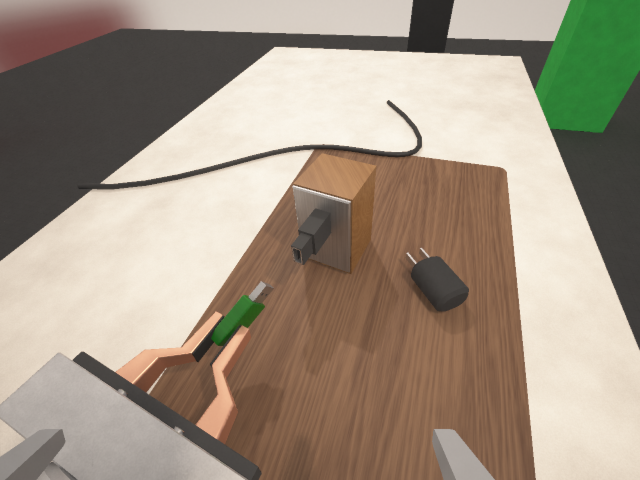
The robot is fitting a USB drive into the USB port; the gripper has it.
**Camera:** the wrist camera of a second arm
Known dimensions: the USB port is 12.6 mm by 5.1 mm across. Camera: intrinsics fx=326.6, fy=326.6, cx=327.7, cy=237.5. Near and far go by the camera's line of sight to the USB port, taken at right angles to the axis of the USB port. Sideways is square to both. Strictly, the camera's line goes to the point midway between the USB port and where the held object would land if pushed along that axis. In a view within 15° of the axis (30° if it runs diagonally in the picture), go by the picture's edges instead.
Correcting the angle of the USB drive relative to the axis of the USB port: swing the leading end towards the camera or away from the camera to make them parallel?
Away
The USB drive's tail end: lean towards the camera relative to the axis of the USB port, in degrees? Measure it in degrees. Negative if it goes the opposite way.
-35
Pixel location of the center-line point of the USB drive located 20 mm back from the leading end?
(246, 311)
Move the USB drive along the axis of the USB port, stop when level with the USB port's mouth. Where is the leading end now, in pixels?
(291, 253)
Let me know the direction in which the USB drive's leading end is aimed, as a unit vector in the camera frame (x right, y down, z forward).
[0.63, -0.77, 0.07]
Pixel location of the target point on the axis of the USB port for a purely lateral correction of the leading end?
(274, 287)
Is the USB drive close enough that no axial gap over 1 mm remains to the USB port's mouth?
No
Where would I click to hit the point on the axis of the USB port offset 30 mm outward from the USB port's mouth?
(271, 290)
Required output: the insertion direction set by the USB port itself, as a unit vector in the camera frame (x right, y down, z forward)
[0.45, -0.65, 0.62]
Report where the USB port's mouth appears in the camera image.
(297, 255)
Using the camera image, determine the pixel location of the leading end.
(267, 284)
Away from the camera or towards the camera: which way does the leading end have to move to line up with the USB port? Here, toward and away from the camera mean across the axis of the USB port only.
Towards
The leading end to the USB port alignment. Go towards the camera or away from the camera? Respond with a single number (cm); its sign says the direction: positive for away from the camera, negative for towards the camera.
-0.23
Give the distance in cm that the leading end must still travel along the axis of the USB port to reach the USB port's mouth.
2.73 cm
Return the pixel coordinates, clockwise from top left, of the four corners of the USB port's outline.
(292, 247), (299, 250), (301, 263), (294, 261)
